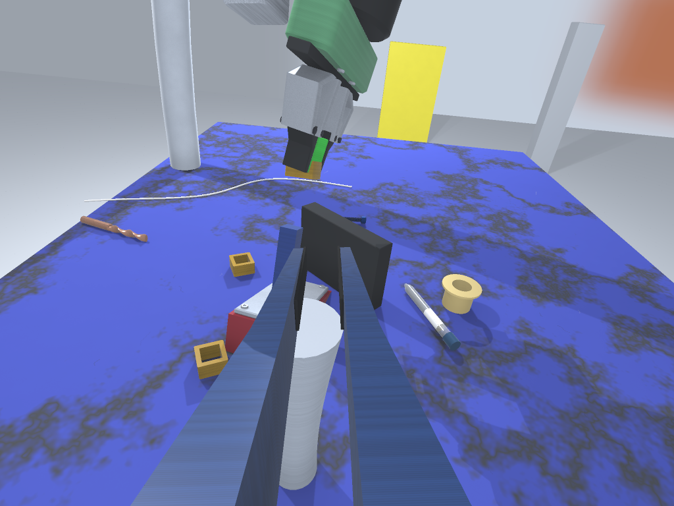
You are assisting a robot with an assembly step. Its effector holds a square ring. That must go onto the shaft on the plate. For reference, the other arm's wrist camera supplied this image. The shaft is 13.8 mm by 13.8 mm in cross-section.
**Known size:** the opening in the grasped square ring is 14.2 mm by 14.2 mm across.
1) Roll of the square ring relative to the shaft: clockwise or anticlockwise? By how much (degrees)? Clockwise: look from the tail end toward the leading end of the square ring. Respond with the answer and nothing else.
0 degrees
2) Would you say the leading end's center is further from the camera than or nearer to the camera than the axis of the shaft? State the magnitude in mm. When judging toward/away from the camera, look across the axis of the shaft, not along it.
Can't tell exactly from this view: probably between 6.0 mm nearer and 10.0 mm further. A closer look or another angle would help.
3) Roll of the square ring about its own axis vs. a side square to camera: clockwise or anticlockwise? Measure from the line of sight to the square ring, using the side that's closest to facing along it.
clockwise
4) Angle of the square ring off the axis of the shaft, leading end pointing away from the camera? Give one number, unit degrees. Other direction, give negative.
-2
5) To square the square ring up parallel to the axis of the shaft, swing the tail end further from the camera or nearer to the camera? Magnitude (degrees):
2 degrees nearer
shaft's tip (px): (291, 226)
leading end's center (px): (302, 177)
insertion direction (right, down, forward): [-0.17, 0.95, 0.25]
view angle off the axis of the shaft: 78 degrees
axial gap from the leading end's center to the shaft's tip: 38.5 mm
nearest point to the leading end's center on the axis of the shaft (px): (298, 176)
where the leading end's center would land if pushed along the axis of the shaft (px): (295, 227)
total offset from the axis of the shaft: 3.2 mm
